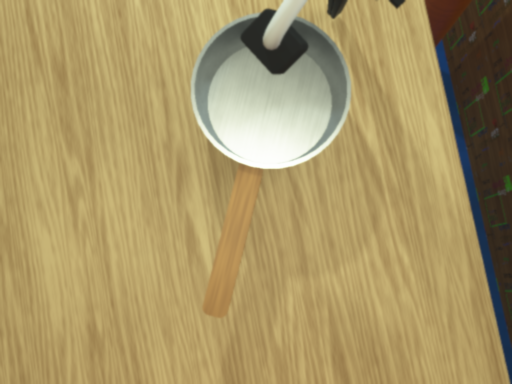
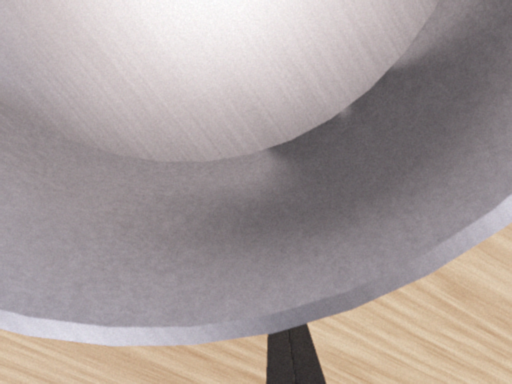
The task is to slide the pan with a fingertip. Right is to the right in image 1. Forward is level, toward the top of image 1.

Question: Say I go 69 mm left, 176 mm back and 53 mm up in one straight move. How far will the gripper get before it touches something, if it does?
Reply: About 34 mm
